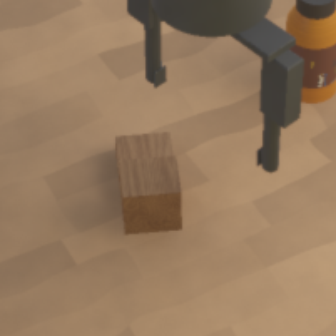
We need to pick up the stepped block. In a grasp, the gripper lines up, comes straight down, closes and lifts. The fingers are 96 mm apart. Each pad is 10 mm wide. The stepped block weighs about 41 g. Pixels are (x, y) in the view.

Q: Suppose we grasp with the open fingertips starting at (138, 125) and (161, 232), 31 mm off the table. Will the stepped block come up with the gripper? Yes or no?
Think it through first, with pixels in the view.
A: Way in: clear.
The fingers overlap it by 6 mm from their tips.
Width at the pads: 32 mm
Once gripped, the pads press on it head-on.
Weight: about 41 g
Center of mass: (148, 184), 13 mm horizontally from the middle of where it's gripped
The pads can hold that.
Answer: Yes
